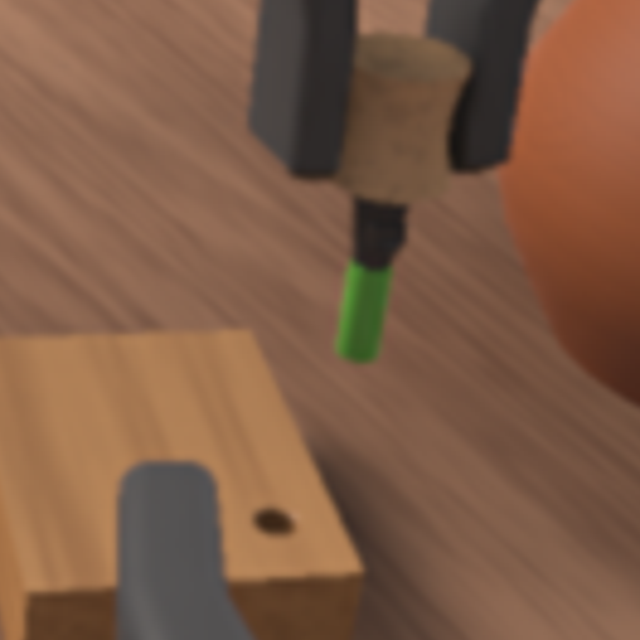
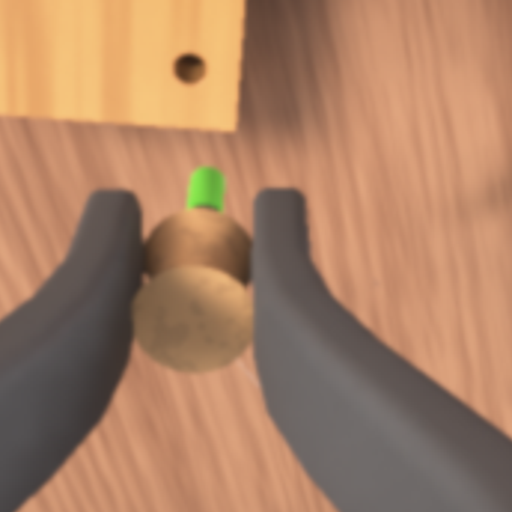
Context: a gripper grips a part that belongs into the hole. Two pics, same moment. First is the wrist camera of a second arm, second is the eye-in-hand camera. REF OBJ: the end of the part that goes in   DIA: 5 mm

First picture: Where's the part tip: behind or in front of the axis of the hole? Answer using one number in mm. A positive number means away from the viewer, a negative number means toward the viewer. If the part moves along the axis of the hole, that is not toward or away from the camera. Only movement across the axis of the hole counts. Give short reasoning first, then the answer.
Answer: The first picture: tip at [357, 353], hole at [275, 521]
The second picture: tip at [207, 181], hole at [190, 69]
Let g be the gap along the axis, d the offset away from the first picture's camera, and s the offset to the right in the first picture
s ≈ 6.4 mm
In the first picture it looks 21.0 mm out along the axis: 0.81 g + 0.59 d - 0.01 s = 21.0
In the second picture it looks 15.7 mm out along the axis: 0.39 g - 0.89 d + 0.23 s = 15.7
Solving: g = 28.5 mm, d = -3.5 mm
Answer: -3.5
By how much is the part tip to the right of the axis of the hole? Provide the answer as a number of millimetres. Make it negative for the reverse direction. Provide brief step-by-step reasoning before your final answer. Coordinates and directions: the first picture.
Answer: Tip at [357, 353], hole at [275, 521]
Gap along the axis ≈ 28.5 mm
Pushed straight in, it lands at [324, 546]
Its miss has a component of 51.3 px to the right
Scale that way ≈ 8.0 px/mm
Offset = 51.3 / 8.0 = 6.4 mm
Answer: 6.4
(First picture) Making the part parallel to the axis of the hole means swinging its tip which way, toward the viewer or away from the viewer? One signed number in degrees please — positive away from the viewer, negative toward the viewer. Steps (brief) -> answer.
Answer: If it were straight, the part would be seen about 59° from end-on
It's seen about 62° from end-on
Its tail end leans 62 - 59 = 3° away from the viewer, so its tip points toward the viewer
Answer: 3
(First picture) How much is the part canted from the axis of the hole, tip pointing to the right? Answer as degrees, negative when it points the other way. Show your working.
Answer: Tip at [357, 353]
30 mm back along its center line: [394, 115]
If it were straight, that would be at [397, 121]
The difference has a component of 3.3 px to the left
At about 9.16 px/mm, that's 3.3 / 9.16 = 0.4 mm
Its tail end leans asin(0.4 / 30) = 1° that way, so its tip points to the right
Answer: 1
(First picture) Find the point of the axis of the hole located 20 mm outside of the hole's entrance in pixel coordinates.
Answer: [296, 389]
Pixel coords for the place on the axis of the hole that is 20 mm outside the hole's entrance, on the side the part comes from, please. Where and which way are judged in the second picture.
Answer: [181, 120]
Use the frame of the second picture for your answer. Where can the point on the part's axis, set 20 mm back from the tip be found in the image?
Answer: [200, 248]
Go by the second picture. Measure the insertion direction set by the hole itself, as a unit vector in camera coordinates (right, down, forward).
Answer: [0.00, -0.44, 0.90]
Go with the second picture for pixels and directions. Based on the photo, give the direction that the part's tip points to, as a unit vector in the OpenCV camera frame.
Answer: [-0.01, -0.39, 0.92]
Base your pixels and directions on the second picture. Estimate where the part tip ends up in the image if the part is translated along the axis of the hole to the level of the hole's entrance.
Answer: [216, 100]
